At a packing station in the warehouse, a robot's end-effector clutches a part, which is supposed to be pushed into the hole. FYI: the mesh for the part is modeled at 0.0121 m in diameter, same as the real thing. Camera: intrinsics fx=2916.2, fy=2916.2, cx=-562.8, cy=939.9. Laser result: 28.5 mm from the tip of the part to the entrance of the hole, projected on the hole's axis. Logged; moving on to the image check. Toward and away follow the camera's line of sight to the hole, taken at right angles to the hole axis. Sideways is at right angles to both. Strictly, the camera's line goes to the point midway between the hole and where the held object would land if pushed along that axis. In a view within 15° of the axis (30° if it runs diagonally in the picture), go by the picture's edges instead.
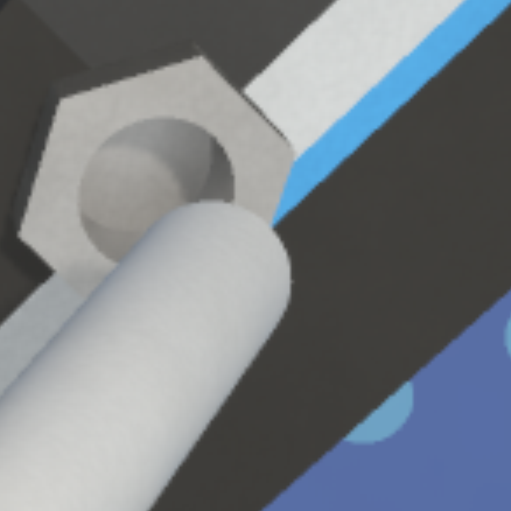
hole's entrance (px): (156, 194)
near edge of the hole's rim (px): (121, 128)
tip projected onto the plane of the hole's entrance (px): (157, 182)
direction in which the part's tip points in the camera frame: [0.42, -0.45, 0.78]
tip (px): (209, 281)

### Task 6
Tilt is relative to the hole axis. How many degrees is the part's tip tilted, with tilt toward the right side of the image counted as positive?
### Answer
18°

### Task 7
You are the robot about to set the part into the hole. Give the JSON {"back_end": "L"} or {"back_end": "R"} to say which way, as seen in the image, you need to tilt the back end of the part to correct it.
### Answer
{"back_end": "R"}

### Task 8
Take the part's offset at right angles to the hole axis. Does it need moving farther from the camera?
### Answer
Yes.

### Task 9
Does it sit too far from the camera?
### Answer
No.
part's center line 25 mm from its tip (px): (130, 381)
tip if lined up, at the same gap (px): (207, 294)
